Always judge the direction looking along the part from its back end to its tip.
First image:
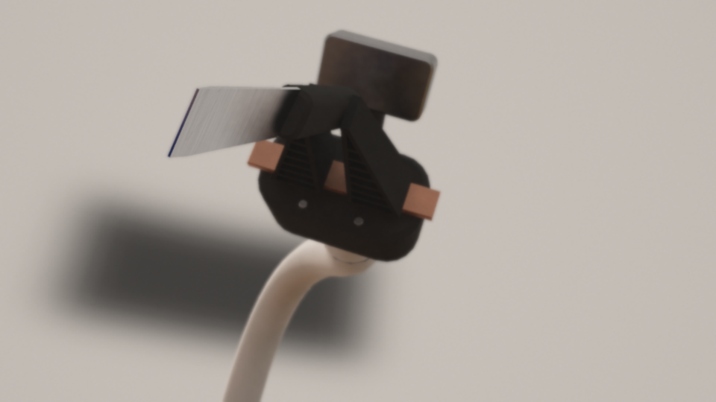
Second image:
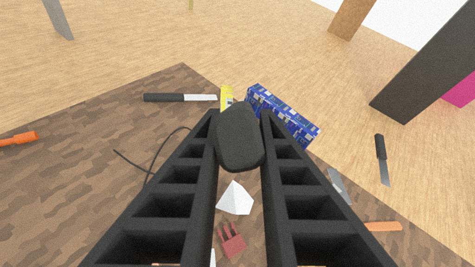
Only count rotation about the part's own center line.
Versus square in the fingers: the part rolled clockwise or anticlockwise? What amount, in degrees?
13° anticlockwise
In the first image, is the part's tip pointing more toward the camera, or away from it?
Toward
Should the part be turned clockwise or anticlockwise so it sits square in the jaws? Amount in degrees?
13° clockwise
